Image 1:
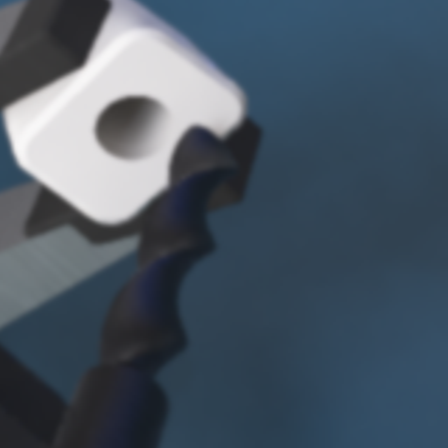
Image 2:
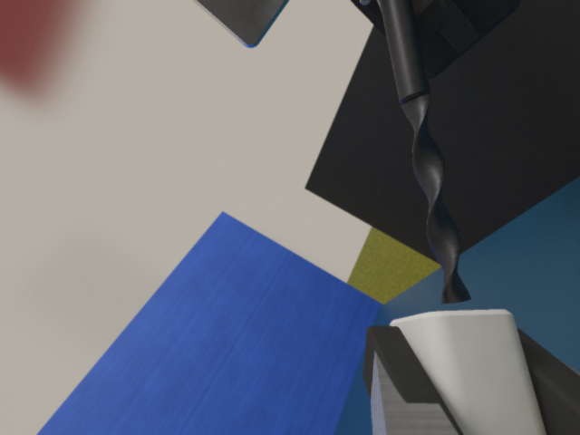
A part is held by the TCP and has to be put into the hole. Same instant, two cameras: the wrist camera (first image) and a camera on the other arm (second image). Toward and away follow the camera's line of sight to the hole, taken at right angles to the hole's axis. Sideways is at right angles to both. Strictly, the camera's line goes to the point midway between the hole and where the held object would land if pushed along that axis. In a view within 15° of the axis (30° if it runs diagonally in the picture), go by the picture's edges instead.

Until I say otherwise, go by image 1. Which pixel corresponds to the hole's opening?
[133, 128]

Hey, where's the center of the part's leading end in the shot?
[210, 147]

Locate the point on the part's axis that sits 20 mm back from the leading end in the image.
[176, 242]

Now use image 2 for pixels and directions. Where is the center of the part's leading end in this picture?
[456, 300]

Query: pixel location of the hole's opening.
[441, 316]

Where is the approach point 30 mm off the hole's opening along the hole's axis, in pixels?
[413, 178]

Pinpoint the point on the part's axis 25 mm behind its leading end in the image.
[432, 182]

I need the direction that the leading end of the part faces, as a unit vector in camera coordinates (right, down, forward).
[0.19, 0.98, -0.02]

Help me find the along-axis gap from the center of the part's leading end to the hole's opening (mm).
3.2

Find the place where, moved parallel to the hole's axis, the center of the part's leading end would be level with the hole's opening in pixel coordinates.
[459, 316]

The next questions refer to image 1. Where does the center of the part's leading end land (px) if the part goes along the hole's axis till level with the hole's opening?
[201, 136]

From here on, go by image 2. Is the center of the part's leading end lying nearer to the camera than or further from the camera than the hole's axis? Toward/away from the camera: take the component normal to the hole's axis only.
further

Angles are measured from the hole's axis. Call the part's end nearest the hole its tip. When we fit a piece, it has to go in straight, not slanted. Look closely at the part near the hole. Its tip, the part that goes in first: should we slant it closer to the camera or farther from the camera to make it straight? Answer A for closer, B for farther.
A

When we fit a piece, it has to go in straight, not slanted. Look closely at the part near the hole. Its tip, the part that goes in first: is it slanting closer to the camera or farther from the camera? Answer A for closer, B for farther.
B
